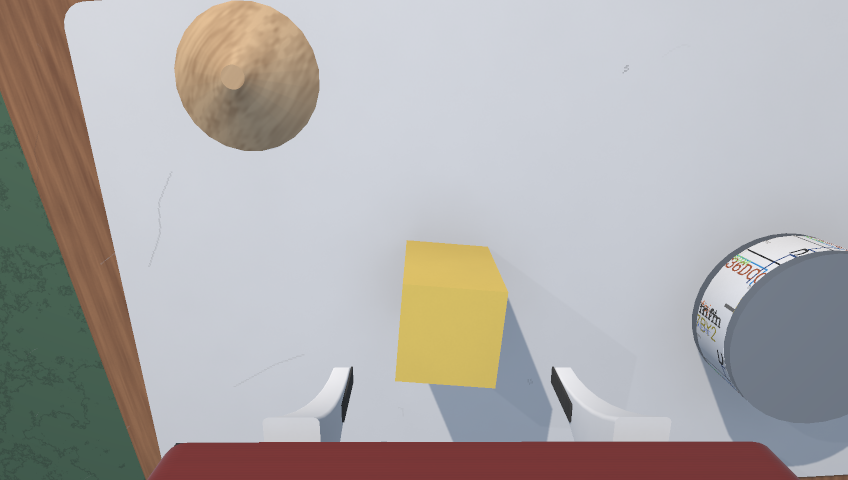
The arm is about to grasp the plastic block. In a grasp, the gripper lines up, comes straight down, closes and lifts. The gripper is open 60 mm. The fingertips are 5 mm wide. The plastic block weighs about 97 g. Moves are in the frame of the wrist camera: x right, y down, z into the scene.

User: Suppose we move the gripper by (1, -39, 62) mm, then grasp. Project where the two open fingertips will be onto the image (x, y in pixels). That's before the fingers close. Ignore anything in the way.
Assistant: (375, 243) and (518, 243)

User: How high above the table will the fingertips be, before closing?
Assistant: 40 mm

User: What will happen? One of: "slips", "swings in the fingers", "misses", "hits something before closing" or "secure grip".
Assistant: misses

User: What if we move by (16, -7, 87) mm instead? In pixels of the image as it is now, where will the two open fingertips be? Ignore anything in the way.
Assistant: (413, 312) and (541, 312)

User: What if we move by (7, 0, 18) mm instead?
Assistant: (382, 360) and (560, 360)

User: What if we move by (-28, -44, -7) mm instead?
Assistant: (252, 227) and (459, 227)

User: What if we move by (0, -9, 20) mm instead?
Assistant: (361, 334) and (536, 334)
